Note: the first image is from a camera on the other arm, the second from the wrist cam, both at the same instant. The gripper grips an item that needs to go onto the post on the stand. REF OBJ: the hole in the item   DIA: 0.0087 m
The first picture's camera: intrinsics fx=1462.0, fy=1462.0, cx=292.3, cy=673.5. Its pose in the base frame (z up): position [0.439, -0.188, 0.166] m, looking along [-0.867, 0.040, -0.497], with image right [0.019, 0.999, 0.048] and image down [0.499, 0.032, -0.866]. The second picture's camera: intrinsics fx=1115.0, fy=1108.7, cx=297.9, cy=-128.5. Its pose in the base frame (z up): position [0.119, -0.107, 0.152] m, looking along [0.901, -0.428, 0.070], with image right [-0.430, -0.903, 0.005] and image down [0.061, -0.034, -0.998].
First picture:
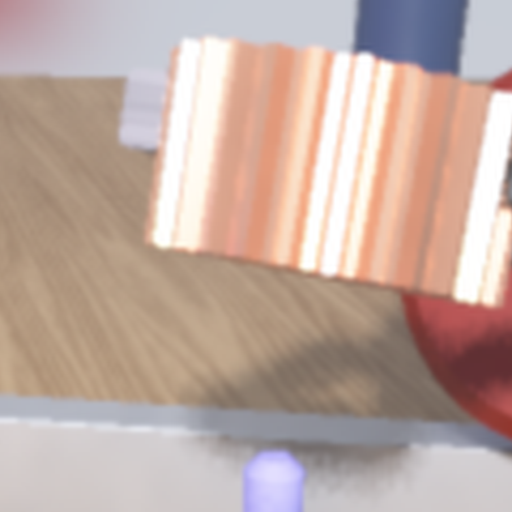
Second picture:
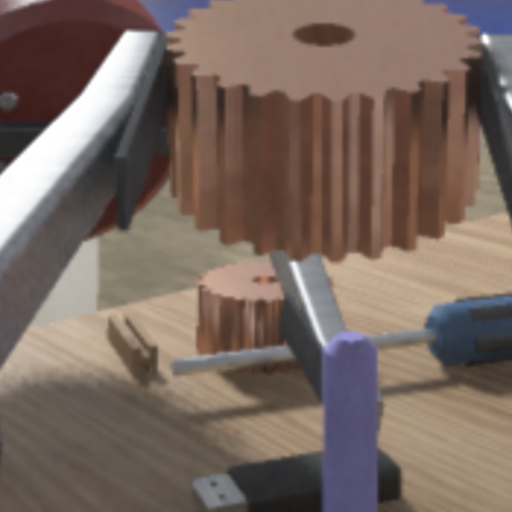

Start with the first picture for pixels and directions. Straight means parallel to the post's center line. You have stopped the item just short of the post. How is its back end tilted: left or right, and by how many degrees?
Right, 7°

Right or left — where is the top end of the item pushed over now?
It is pushed over to the right.

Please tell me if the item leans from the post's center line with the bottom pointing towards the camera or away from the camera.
Towards

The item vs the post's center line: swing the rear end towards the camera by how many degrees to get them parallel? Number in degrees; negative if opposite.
16

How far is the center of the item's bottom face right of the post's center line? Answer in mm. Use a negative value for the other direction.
4.8

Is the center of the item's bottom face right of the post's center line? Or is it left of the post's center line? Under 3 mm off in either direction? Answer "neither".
Right
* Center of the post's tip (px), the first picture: x=274, y=457
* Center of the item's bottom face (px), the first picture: x=323, y=275
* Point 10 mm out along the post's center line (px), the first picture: x=278, y=381
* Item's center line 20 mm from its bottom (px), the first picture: x=353, y=100
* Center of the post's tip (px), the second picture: x=350, y=336
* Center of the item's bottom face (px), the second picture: x=323, y=177
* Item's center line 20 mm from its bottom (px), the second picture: x=324, y=45
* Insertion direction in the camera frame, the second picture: [0.00, 1.00, -0.07]
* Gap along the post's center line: 23.0 mm
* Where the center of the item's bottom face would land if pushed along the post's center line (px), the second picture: x=323, y=343
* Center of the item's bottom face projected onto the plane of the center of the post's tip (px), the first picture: x=312, y=456

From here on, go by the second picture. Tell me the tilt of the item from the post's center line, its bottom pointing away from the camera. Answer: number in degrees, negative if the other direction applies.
17

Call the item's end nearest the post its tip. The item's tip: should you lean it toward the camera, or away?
toward

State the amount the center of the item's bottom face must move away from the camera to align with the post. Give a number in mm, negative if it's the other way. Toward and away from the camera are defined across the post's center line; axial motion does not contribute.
3.0
